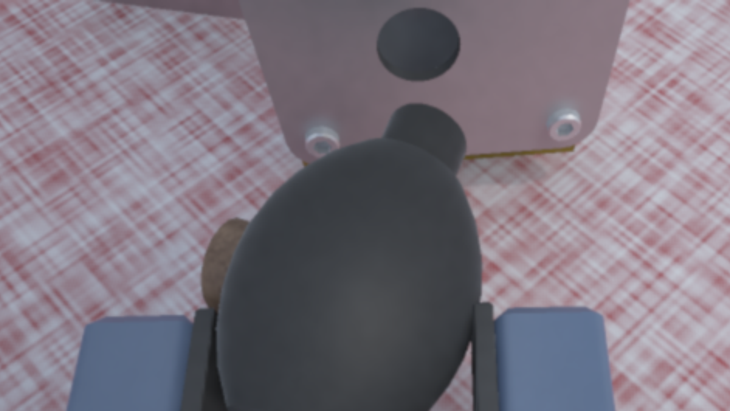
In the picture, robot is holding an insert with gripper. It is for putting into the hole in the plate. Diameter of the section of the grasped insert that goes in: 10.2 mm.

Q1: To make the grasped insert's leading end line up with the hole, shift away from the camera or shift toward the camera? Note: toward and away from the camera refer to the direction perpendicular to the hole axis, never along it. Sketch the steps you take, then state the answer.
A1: Tip at (429, 133), hole at (418, 46)
Gap along the axis ≈ 13.4 mm
Pushed straight in, it lands at (421, 56)
Its miss has a component of 9.5 px away from the camera
Scale that way ≈ 6.59 px/mm
Offset = 9.5 / 6.59 = 1.4 mm
Final answer: Toward
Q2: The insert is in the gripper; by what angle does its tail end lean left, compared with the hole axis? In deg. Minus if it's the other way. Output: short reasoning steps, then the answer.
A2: Tip at (429, 133)
30 mm back along its center line: (338, 341)
If it were straight, that would be at (451, 348)
The difference has a component of 113.5 px left
At about 9.2 px/mm, that's 113.5 / 9.2 = 12.3 mm
Its tail end leans asin(12.3 / 30) = 24° that way, so its tip points right
Final answer: 24
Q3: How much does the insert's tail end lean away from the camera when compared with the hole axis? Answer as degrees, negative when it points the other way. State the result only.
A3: 2
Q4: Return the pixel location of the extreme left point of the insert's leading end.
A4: (393, 124)
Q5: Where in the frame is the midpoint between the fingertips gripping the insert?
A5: (352, 329)
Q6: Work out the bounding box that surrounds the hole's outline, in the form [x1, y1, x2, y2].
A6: [376, 7, 460, 81]
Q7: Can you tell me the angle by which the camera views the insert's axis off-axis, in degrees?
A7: 52
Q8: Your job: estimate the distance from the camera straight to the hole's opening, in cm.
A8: 9.6 cm
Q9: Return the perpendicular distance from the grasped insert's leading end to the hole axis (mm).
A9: 1.5
